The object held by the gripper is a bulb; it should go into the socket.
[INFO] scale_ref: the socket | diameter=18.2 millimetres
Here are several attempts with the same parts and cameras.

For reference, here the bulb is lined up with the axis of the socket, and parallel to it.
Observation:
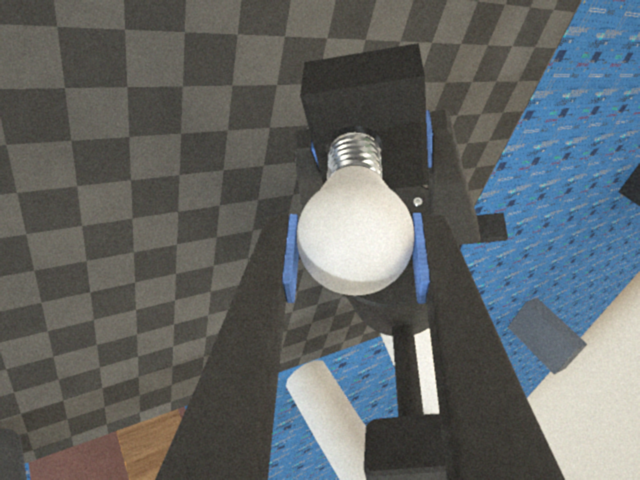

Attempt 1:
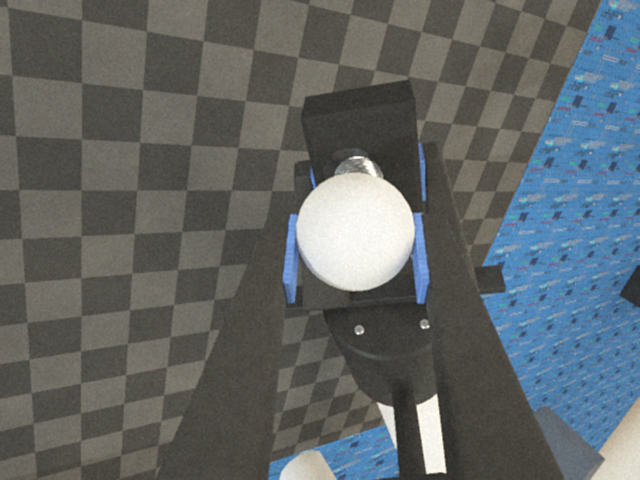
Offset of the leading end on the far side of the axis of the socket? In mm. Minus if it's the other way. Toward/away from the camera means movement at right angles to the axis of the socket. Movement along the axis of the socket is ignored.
0.8
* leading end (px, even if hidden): [358, 179]
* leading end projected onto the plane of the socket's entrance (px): [357, 174]

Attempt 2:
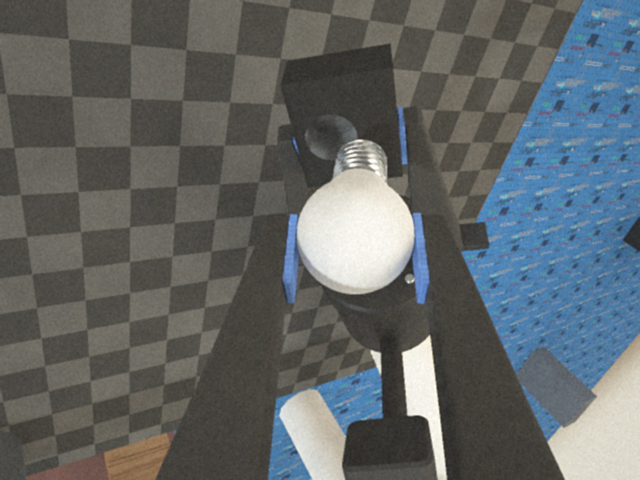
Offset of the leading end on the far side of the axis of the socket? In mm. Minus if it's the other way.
-0.5
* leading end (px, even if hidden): [361, 160]
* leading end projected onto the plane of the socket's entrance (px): [361, 138]

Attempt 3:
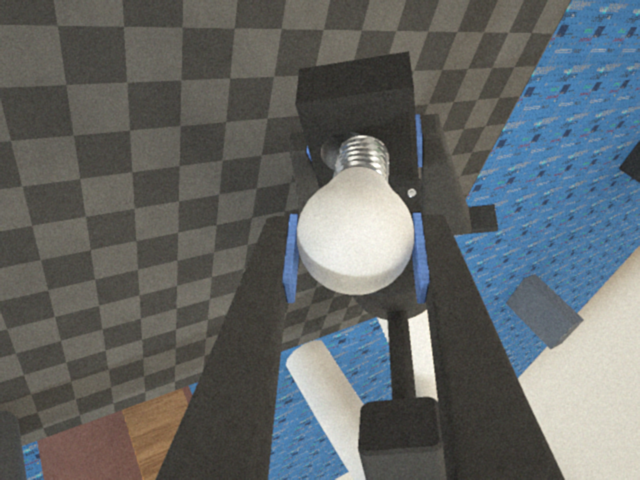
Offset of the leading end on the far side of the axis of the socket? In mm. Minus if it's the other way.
-4.2
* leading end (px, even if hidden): [363, 155]
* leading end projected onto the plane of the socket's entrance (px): [362, 143]

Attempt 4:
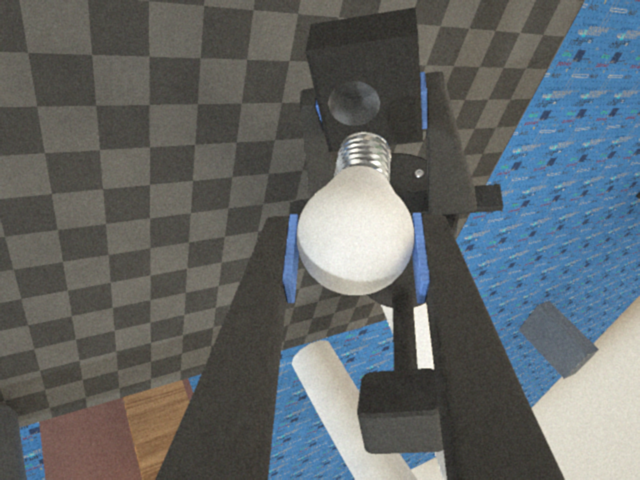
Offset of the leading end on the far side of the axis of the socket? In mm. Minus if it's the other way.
0.9
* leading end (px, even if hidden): [364, 151]
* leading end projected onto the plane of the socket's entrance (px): [366, 106]
